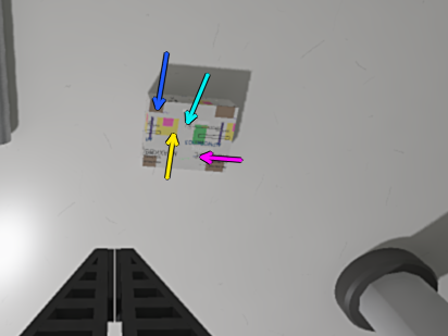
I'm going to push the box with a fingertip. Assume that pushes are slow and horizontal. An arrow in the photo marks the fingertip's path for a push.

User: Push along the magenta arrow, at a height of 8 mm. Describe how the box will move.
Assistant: It slides, and turns clockwise by about 20° (seen from above).
